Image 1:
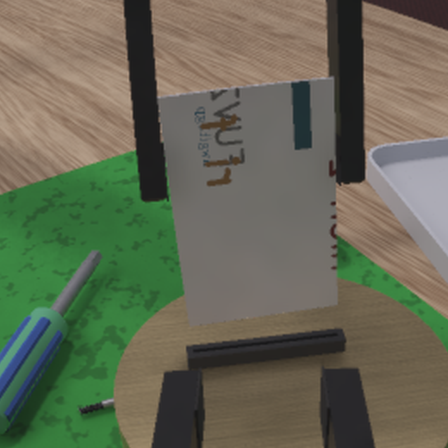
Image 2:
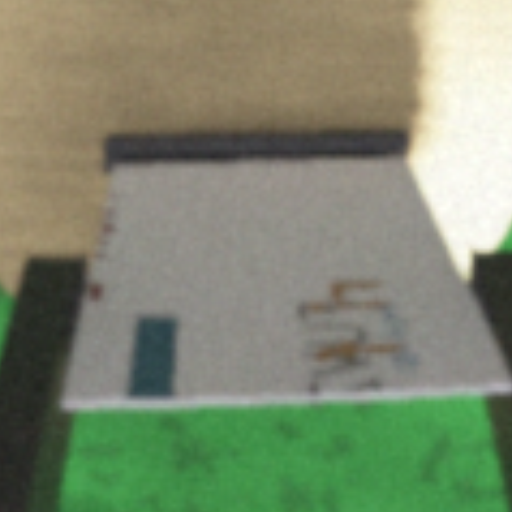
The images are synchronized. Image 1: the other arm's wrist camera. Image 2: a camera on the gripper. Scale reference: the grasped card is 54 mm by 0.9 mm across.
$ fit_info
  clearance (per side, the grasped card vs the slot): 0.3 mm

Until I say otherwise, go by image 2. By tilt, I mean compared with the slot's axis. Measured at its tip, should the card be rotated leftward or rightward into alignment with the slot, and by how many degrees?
Rightward, 2.6°
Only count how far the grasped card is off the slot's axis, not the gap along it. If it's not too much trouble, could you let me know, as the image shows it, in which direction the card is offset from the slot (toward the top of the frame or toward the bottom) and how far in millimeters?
Toward the top of the frame, 3 mm
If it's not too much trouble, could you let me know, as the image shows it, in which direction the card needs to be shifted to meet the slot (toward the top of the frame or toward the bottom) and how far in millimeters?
Toward the bottom of the frame, 3 mm
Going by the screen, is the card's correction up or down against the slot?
The correction is down on the screen.
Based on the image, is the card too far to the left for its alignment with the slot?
No
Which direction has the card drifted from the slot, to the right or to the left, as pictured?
It has drifted to the right.
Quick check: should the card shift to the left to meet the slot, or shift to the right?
It should shift to the left.
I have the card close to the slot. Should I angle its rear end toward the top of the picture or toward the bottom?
Top
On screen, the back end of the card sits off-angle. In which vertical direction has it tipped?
Down
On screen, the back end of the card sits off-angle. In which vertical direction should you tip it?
Up
